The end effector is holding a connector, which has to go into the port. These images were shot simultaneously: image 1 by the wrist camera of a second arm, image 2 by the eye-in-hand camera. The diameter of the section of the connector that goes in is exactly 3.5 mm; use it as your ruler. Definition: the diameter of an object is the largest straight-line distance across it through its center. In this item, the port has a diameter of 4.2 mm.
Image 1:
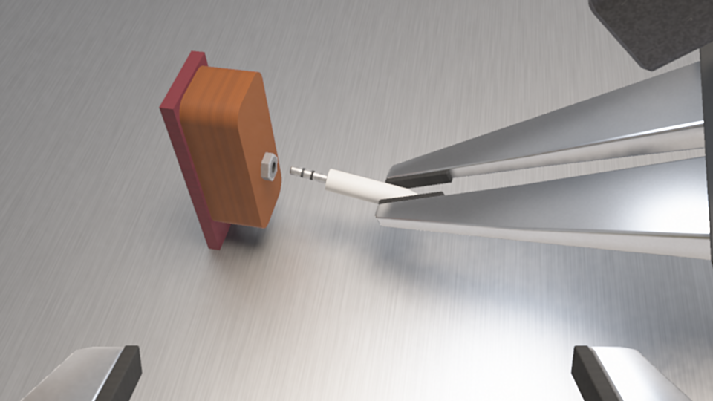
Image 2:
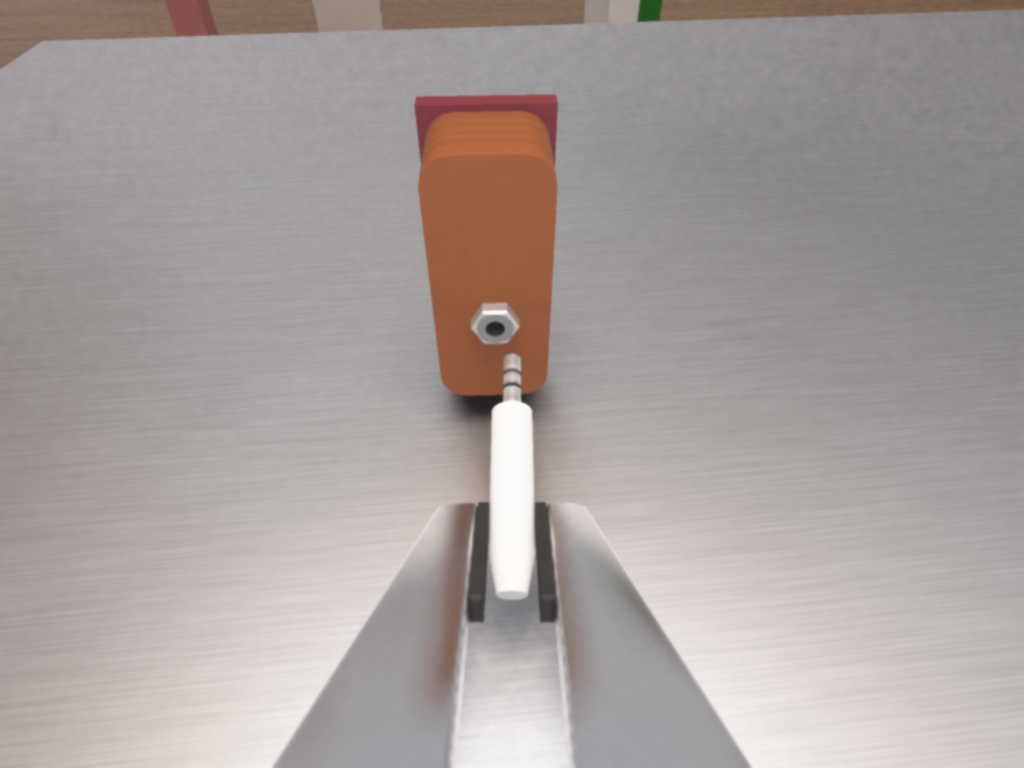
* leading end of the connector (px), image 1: (290, 169)
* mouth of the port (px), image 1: (273, 167)
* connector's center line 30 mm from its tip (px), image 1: (371, 191)
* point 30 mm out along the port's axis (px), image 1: (356, 178)
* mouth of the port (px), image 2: (495, 328)
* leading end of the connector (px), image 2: (512, 357)
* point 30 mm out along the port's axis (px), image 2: (497, 438)
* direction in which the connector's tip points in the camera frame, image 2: [0.00, -0.81, 0.59]
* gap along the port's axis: 4.8 mm
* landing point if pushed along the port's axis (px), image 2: (511, 342)
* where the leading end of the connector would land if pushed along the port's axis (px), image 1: (277, 167)
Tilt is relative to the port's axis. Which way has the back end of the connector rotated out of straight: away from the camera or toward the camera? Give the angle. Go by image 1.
Away from the camera, 5.4°
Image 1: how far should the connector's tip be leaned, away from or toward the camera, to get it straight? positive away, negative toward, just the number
+5.4°
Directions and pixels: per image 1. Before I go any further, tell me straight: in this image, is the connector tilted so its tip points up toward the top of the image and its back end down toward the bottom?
Yes
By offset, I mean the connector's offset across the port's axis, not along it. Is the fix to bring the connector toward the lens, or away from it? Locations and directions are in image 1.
Toward the lens, 5.1 mm.
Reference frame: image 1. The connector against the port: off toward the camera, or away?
away
